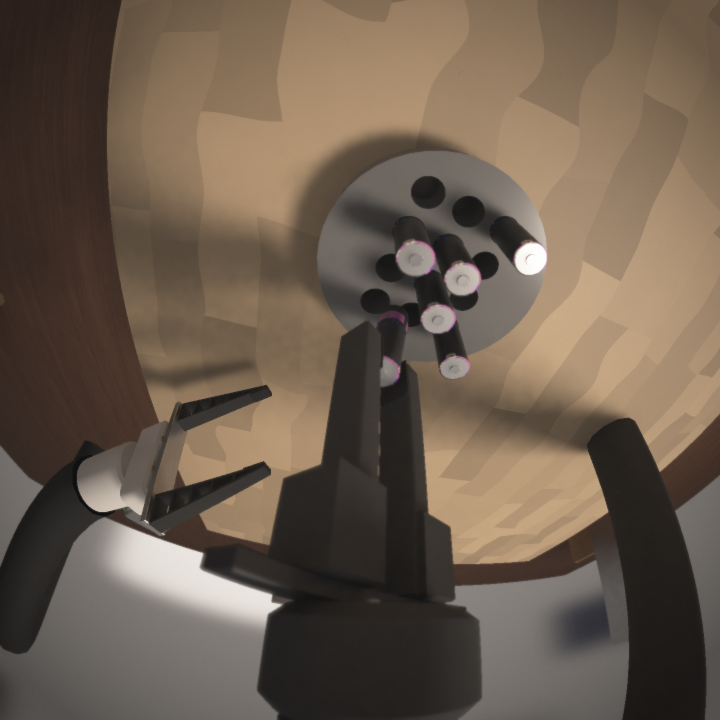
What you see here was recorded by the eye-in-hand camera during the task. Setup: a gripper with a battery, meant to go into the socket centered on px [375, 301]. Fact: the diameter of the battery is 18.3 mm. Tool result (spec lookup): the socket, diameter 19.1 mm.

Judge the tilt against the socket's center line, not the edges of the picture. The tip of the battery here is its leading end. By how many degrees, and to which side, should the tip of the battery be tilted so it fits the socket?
7.6° to the left
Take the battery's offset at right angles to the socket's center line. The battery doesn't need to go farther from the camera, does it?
No, it doesn't.
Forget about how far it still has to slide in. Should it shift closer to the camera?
Yes
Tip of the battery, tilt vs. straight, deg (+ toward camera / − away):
-9.4°
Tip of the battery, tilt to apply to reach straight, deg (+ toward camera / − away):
9.4°
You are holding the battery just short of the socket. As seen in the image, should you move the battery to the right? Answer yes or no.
No
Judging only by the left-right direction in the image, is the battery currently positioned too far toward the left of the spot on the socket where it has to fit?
No
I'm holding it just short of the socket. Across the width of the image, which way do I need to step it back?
To the left.
